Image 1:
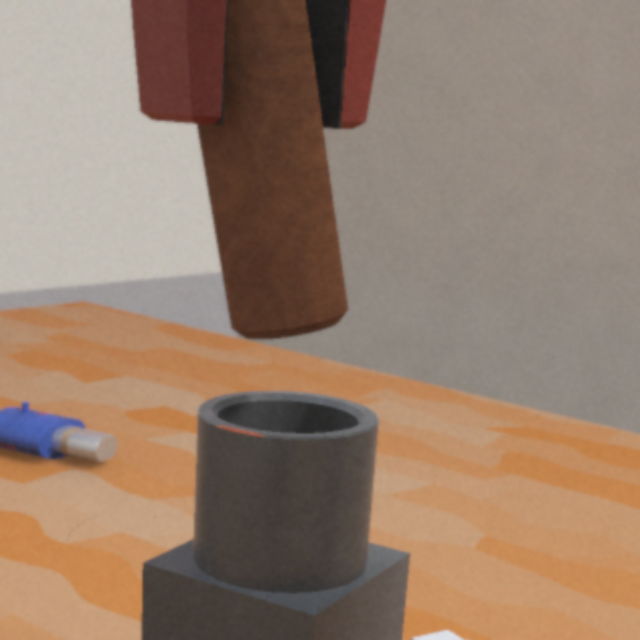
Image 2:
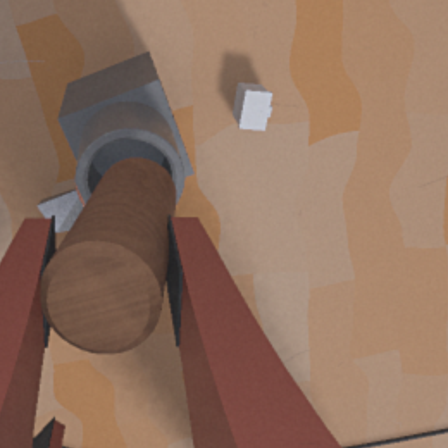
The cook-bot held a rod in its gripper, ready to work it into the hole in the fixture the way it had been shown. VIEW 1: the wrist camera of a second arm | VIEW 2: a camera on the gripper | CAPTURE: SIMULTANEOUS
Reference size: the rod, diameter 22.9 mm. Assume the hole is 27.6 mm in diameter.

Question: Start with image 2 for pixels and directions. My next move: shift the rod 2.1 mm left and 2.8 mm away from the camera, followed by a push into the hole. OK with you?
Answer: Not yet. Swing the rod's back end 8° right and 9° away from the camera, pivoting on its tip. Then make that move, and guide it straight in.
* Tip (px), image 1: (291, 328)
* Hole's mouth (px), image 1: (288, 412)
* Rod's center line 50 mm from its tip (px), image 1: (249, 57)
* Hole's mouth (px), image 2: (130, 180)
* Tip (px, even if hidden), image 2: (138, 193)
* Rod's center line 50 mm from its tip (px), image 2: (111, 265)
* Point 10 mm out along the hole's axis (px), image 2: (131, 194)
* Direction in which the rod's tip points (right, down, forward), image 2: [0.16, -0.23, 0.96]
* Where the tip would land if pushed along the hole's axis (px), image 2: (135, 172)
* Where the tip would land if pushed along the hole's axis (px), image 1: (286, 407)

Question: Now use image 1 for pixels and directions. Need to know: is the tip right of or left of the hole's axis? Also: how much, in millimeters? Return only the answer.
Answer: Left, 0.4 mm

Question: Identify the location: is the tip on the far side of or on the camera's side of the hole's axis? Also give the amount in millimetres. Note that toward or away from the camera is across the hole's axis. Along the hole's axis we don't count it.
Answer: Far side, 3.5 mm

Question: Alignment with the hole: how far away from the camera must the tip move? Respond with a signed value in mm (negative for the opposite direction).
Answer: -3.5
